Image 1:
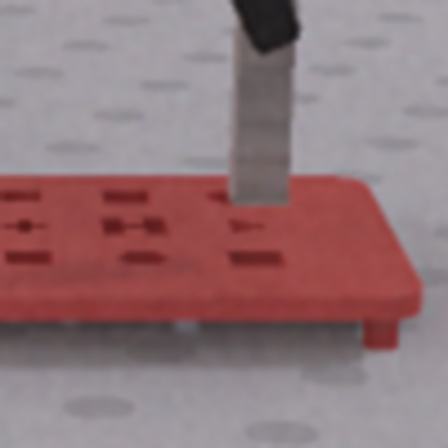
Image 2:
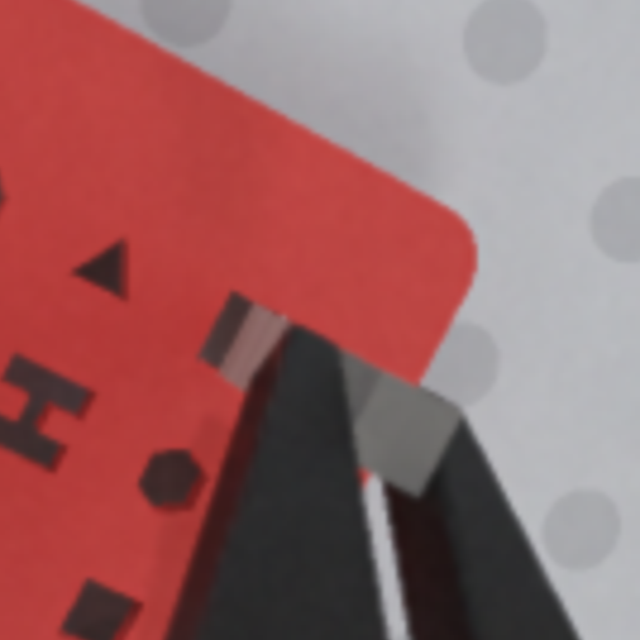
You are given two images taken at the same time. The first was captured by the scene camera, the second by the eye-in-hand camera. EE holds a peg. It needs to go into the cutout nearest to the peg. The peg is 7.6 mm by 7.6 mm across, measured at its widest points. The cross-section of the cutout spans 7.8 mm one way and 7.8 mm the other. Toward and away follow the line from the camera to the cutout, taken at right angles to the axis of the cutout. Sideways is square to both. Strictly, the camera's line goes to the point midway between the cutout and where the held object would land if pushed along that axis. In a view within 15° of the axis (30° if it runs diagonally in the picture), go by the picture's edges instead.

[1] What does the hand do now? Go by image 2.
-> It's lined up and straight, so push it straight in.

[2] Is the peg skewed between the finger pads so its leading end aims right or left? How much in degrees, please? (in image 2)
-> 0°

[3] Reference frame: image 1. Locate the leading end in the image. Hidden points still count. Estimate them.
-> (258, 199)

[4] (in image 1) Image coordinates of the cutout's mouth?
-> (256, 257)

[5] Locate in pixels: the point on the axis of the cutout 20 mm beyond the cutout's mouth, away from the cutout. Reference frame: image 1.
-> (261, 118)

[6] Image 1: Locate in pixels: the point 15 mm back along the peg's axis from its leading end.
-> (262, 93)

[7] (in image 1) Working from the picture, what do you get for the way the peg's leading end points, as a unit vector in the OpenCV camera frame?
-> [-0.01, 0.94, 0.33]

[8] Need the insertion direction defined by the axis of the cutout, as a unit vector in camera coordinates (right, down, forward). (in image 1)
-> [-0.01, 0.94, 0.33]

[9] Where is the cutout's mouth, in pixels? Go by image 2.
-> (246, 341)

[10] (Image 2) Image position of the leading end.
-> (269, 355)

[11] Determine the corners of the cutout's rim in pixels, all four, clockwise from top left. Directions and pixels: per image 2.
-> (231, 289), (297, 323), (261, 392), (195, 358)

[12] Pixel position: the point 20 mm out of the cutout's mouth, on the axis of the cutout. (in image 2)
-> (306, 376)

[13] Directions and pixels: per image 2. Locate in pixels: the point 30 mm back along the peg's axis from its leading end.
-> (374, 418)

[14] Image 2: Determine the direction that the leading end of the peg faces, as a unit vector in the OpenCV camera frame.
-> [-0.22, -0.20, 0.96]

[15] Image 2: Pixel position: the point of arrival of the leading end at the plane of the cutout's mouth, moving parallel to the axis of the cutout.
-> (245, 341)

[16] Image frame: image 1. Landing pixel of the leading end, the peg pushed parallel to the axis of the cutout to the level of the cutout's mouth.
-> (255, 257)
